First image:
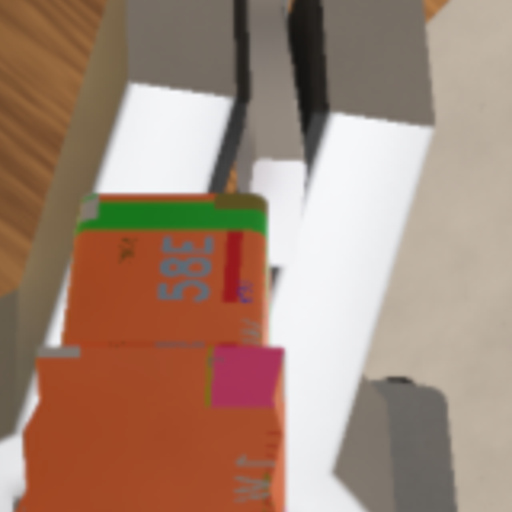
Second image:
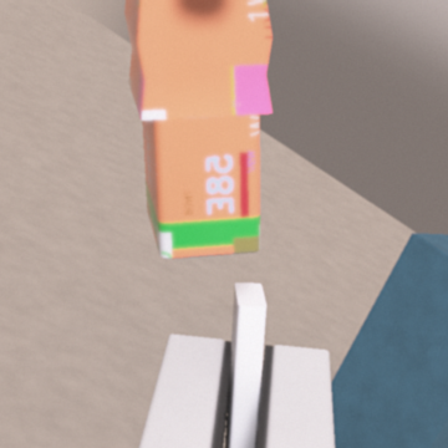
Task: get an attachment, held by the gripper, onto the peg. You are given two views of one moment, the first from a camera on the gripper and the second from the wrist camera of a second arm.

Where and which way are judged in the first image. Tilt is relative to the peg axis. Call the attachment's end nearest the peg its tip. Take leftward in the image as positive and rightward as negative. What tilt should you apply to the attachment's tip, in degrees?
5°

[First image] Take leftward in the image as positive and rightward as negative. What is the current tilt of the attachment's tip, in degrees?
-5°

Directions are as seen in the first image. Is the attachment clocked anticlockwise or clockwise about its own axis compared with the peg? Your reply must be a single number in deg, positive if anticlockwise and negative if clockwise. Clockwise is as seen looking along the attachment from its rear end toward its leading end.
6

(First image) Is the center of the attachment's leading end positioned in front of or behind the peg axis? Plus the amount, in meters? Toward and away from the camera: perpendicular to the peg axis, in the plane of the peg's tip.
0.001 m behind

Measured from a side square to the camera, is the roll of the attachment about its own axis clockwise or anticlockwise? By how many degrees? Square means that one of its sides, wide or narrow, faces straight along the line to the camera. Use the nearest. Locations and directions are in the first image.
6° anticlockwise

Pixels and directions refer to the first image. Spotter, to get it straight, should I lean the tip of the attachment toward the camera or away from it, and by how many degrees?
Away from the camera, 2°

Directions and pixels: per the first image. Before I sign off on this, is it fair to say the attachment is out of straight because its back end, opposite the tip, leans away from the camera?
Yes
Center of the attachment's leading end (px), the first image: [177, 300]
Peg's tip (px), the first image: [275, 213]
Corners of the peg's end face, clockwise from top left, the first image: [254, 159], [306, 161], [295, 266], [243, 264]
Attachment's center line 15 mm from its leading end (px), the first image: [166, 425]
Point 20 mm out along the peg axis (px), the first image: [292, 359]
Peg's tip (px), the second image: [250, 294]
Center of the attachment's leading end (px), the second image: [201, 230]
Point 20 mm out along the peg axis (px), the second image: [259, 157]
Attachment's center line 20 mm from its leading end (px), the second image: [197, 85]
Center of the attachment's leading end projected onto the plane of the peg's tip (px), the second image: [198, 298]
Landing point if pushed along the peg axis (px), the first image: [173, 230]

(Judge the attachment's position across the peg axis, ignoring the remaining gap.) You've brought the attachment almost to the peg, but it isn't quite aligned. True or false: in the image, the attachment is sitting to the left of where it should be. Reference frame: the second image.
True

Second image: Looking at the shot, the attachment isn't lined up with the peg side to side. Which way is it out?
Left

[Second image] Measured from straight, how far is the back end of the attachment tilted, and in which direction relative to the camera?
3°, toward the camera

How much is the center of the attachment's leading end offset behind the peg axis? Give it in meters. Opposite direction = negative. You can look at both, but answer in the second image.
-0.002
